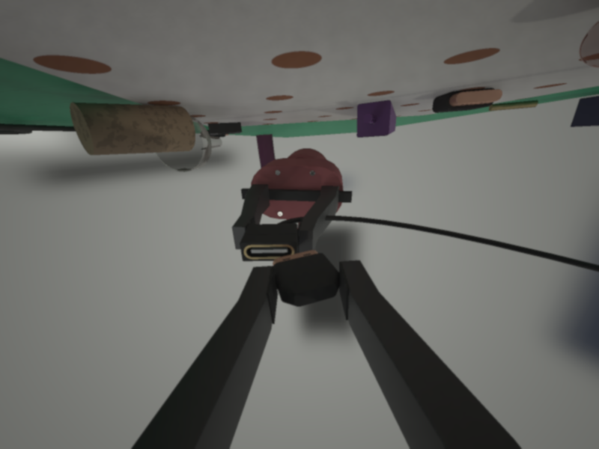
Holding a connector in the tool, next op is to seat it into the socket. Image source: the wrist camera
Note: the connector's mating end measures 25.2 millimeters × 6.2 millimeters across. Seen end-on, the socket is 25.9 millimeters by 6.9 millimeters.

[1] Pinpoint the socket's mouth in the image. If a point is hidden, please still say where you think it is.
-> [269, 252]
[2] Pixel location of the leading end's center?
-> [295, 258]
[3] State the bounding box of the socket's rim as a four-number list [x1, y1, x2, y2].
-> [246, 246, 291, 257]
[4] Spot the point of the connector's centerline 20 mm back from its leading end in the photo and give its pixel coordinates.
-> [307, 279]
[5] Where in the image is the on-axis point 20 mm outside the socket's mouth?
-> [264, 274]
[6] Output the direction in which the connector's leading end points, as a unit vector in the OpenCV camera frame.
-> [-0.28, -0.34, 0.90]
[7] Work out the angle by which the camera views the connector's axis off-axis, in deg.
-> 33
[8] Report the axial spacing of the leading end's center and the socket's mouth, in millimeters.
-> 5.7
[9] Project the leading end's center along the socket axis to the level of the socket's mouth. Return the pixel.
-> [295, 252]
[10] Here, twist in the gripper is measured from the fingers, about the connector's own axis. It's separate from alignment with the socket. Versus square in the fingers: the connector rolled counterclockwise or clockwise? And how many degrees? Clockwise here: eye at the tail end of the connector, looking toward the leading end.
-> 1 deg counterclockwise
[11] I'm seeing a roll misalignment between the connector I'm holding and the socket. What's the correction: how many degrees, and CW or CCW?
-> 3° CW
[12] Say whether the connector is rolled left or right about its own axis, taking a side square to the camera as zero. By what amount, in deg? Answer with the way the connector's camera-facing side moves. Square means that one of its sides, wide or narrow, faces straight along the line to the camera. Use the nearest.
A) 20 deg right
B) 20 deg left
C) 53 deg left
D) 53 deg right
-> A
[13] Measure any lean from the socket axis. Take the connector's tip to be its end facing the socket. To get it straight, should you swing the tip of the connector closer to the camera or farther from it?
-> closer
